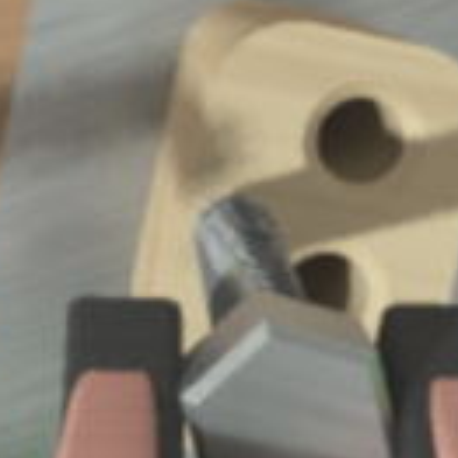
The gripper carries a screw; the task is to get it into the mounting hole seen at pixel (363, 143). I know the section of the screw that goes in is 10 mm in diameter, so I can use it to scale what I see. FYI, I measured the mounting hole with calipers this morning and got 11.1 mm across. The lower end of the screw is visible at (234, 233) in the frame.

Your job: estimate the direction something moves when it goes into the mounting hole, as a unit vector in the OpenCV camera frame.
[-0.04, -0.08, 1.00]

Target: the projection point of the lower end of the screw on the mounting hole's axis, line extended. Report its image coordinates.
(368, 147)

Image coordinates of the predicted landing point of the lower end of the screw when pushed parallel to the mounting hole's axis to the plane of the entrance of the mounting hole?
(232, 227)

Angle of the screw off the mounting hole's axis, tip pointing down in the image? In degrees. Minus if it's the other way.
-1

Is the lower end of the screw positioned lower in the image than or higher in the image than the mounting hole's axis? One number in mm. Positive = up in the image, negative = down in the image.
-10

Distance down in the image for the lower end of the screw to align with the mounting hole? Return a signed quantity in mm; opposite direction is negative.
-10

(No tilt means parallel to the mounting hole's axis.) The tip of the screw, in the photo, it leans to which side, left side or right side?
right

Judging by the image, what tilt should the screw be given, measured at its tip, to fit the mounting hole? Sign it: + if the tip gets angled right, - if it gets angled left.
-3°

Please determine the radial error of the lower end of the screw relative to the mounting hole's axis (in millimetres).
19 mm
